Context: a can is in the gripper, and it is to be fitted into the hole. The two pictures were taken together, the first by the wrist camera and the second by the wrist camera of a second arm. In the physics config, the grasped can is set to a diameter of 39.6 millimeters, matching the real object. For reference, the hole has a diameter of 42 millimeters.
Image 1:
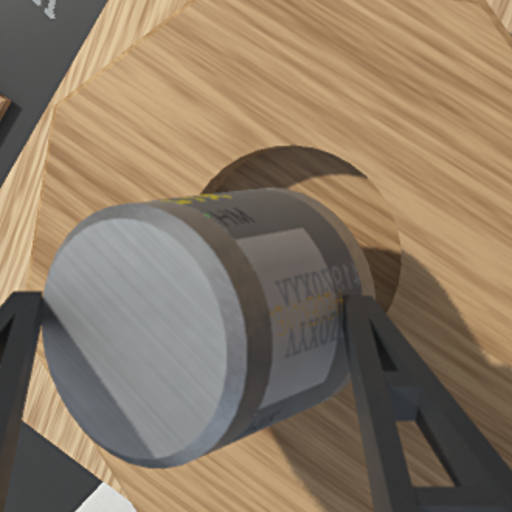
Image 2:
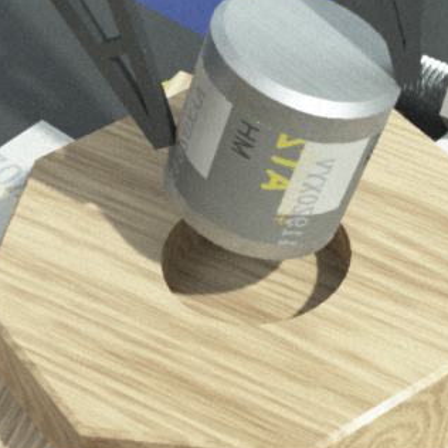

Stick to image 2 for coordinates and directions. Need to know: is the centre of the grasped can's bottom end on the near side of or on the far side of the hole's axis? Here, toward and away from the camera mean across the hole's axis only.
Far side

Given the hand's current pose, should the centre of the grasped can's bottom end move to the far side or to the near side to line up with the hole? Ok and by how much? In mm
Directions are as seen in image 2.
6.3 mm to the near side

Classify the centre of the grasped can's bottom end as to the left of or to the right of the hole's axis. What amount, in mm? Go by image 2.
0.3 mm left

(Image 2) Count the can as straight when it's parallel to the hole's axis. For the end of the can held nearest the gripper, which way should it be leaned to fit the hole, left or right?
left

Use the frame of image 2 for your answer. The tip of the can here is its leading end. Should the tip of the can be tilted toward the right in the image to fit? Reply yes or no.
yes

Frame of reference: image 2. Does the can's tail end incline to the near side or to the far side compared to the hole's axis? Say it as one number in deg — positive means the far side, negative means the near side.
0
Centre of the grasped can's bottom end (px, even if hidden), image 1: [281, 297]
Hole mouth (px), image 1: [289, 256]
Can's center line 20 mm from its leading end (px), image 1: [216, 315]
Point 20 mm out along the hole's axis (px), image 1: [266, 268]
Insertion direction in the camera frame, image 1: [0.26, -0.07, 0.96]
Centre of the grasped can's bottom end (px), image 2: [249, 200]
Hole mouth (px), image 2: [256, 254]
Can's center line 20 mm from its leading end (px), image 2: [277, 130]
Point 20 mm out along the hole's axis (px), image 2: [249, 186]
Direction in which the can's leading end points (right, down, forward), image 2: [-0.34, 0.64, 0.69]
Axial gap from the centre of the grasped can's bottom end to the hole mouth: 10.2 mm
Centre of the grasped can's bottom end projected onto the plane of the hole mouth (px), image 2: [253, 234]
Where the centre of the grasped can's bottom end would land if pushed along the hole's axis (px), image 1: [292, 289]
